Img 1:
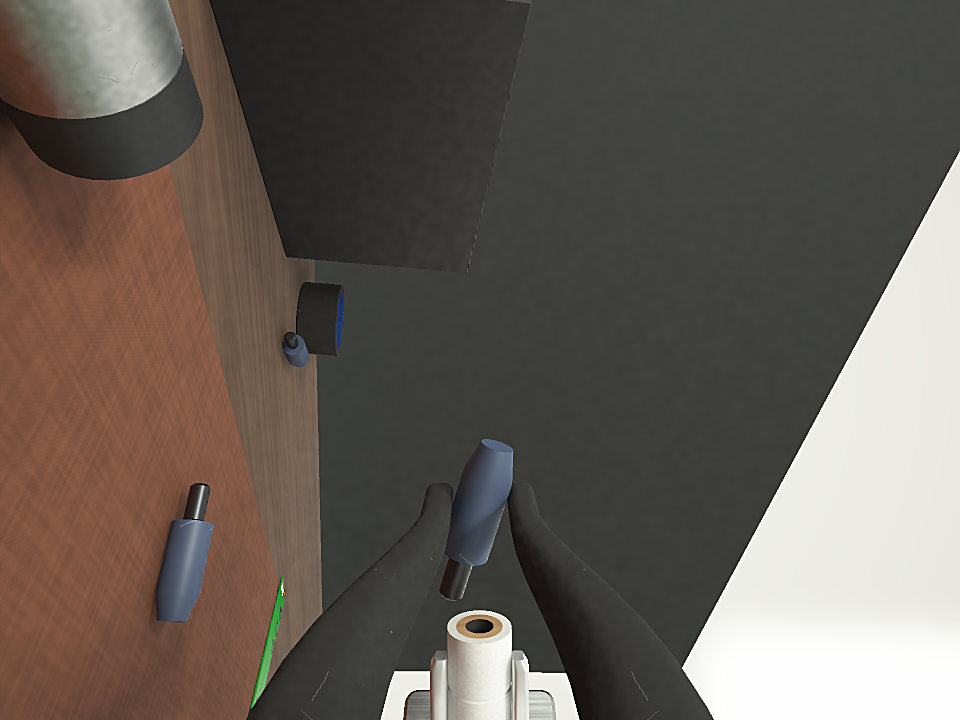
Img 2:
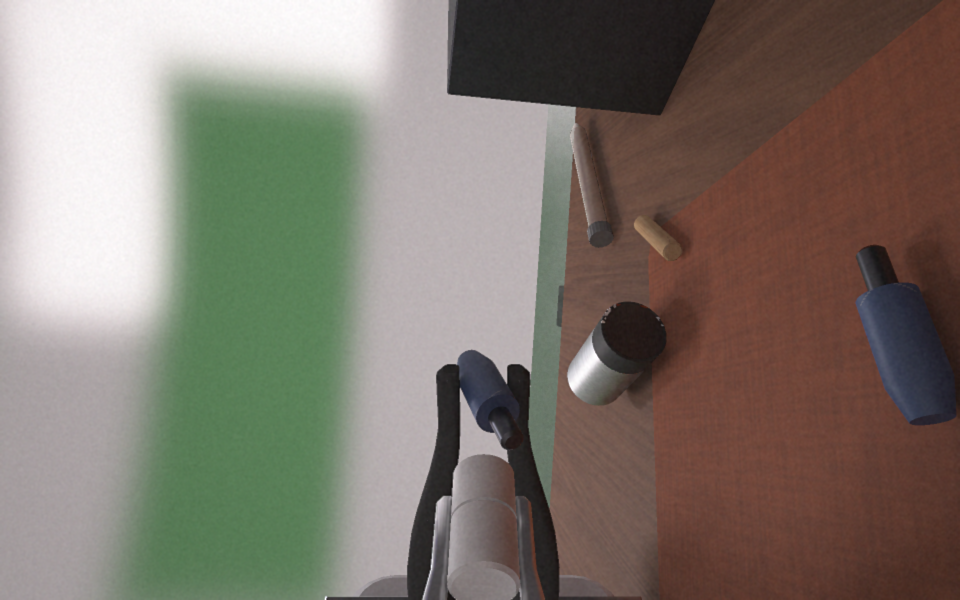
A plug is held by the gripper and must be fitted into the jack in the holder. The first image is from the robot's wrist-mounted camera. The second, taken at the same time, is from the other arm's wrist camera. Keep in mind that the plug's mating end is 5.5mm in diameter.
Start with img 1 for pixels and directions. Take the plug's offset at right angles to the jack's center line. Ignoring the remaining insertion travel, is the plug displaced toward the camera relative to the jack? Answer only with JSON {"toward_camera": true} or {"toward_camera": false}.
{"toward_camera": false}
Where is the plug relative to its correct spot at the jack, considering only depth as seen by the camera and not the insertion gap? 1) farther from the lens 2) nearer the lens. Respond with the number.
1
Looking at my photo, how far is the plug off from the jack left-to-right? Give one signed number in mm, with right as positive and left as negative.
-6 mm
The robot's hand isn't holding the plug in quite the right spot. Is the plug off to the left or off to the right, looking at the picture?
It's off to the left.
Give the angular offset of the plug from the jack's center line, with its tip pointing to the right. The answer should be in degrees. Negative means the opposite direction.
-17
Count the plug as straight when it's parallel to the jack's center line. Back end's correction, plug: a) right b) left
b
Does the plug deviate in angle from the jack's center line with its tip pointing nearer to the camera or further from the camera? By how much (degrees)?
5 degrees further
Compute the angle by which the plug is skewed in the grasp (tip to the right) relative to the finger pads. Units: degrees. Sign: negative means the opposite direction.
-17
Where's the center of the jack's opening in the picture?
(479, 626)
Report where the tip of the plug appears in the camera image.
(449, 595)
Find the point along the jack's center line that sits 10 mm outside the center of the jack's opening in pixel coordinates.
(479, 580)
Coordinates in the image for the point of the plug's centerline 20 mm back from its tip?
(475, 514)
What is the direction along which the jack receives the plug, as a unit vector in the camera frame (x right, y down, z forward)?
[0.00, 1.00, 0.09]
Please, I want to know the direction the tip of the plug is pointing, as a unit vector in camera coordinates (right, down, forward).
[-0.29, 0.94, 0.16]
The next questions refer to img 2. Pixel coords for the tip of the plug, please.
(513, 442)
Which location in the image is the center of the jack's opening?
(483, 476)
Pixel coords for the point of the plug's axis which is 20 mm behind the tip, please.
(487, 393)
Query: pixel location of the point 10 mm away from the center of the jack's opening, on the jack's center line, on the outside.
(483, 445)
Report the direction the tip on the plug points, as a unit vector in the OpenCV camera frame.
[0.29, 0.42, -0.86]
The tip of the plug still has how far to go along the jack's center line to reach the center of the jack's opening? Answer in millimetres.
3 mm
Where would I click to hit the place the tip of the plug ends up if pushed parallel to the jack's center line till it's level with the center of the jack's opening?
(513, 452)
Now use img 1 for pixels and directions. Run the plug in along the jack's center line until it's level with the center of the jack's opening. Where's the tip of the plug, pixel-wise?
(449, 609)
